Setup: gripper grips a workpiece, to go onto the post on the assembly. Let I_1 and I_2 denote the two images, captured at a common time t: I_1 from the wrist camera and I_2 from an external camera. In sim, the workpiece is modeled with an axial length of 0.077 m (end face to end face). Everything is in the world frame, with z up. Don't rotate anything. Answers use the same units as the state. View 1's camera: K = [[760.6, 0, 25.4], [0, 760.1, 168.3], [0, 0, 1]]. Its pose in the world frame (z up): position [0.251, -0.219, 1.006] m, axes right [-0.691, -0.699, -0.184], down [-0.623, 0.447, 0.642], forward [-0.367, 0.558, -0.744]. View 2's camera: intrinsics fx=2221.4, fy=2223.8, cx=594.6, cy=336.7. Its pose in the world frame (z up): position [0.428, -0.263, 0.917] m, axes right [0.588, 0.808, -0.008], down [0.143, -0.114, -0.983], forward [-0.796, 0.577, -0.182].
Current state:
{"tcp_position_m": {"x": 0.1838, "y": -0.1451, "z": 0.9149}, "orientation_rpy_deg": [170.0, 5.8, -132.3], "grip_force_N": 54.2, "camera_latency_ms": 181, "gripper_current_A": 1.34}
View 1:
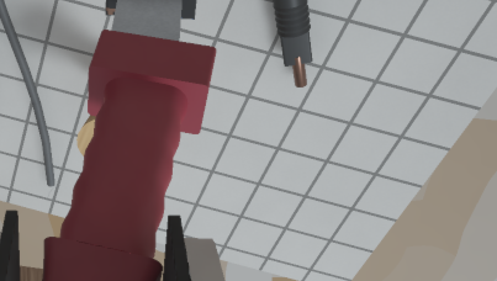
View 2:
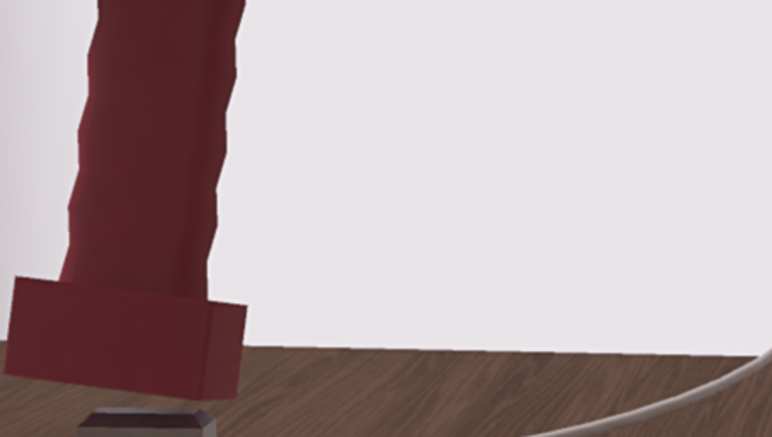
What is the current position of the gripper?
{"x": 0.1838, "y": -0.1451, "z": 0.9149}
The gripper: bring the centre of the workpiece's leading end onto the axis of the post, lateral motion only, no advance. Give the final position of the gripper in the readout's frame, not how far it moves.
{"x": 0.1856, "y": -0.1428, "z": 0.9149}
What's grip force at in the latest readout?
54.2 N
